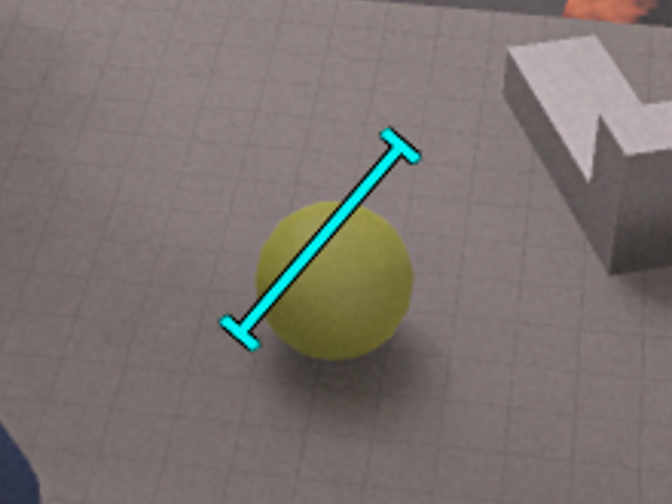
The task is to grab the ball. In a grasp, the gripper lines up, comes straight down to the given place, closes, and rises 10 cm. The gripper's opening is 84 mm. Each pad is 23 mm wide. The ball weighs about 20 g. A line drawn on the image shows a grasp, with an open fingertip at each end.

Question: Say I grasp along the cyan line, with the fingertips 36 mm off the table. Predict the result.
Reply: It slips out of the fingers as they lift.
